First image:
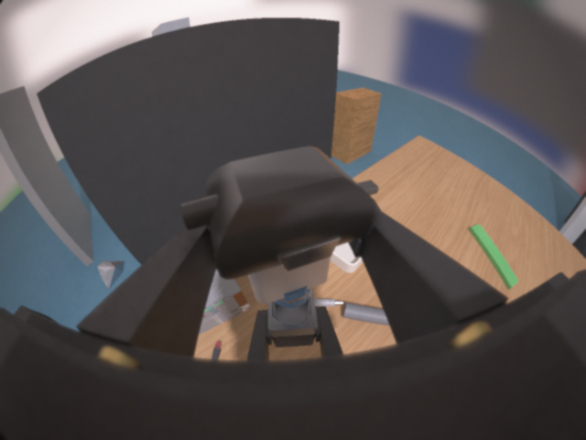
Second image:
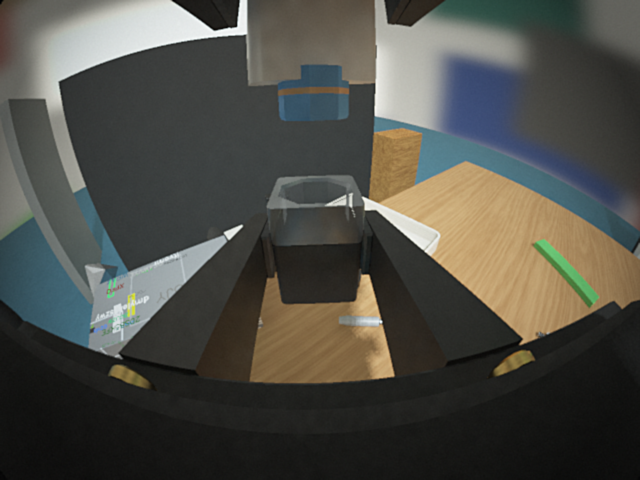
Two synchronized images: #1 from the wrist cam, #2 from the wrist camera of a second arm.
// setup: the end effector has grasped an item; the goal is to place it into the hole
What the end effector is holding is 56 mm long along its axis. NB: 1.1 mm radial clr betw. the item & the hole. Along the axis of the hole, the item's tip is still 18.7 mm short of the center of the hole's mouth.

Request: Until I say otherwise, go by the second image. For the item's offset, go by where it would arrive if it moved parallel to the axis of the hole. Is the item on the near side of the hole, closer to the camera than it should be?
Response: Yes

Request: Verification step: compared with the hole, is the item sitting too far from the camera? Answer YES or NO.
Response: NO

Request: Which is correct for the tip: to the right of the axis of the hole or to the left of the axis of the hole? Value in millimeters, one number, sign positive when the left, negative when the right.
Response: 0

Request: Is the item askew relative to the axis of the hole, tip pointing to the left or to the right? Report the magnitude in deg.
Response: 0°
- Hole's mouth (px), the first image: (291, 307)
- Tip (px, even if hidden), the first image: (290, 292)
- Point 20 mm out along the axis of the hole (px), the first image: (290, 287)
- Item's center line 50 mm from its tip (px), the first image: (283, 190)
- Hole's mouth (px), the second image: (315, 189)
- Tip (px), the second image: (313, 118)
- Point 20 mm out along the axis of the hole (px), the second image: (313, 112)
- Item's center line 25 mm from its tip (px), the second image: (311, 17)
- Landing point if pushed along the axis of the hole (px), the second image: (315, 191)
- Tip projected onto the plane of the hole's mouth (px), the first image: (291, 310)

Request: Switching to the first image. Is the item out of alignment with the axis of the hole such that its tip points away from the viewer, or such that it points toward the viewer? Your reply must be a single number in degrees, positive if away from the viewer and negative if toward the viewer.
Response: 0
